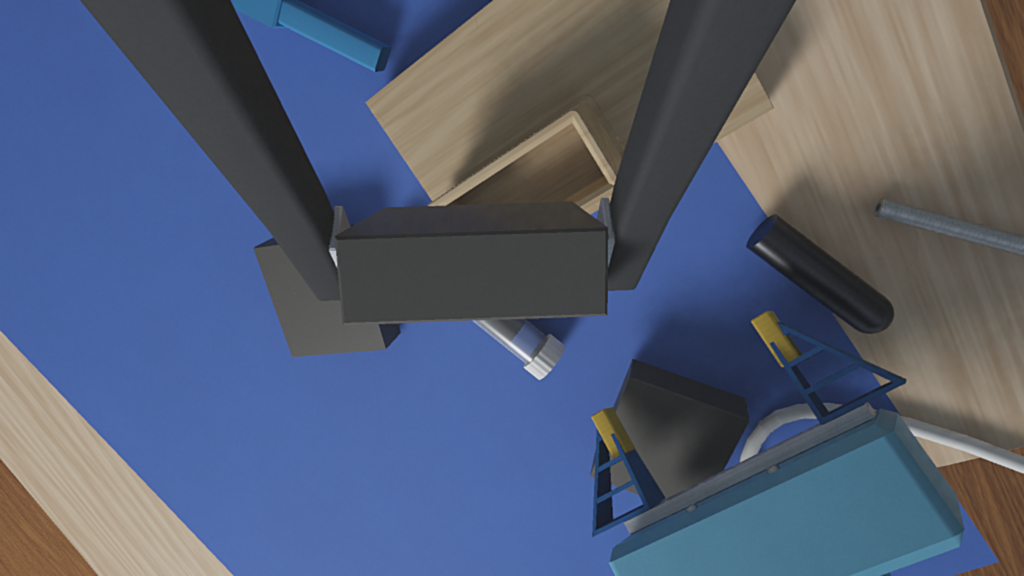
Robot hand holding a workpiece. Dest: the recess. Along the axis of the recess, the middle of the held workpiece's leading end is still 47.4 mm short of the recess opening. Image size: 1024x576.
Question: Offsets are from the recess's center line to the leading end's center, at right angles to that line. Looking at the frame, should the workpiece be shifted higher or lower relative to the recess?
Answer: Lower
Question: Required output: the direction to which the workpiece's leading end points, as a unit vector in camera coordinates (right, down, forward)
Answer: [-0.03, -0.22, 0.97]
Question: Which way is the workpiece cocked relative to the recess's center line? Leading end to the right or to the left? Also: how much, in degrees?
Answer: left, 16 degrees
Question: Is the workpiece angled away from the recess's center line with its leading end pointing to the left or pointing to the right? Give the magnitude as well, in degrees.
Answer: left, 16 degrees
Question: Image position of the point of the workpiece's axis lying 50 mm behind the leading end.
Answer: [475, 268]
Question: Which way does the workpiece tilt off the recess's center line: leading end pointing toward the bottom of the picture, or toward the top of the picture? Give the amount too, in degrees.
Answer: down, 10 degrees
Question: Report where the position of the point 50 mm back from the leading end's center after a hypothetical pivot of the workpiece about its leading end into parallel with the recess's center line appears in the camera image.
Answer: [414, 302]
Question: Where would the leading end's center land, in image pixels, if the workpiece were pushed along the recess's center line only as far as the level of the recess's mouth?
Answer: [518, 196]
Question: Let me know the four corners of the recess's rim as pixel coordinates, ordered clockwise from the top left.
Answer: [437, 211], [571, 123], [608, 184], [473, 264]
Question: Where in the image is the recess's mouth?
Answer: [519, 198]
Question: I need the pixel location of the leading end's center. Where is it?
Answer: [480, 235]
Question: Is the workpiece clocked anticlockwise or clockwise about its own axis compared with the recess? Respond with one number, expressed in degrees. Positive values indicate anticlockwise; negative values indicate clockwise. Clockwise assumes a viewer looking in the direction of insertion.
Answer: -32
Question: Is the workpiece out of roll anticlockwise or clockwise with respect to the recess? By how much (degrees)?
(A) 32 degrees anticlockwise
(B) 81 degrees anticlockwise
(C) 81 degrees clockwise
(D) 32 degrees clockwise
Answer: D
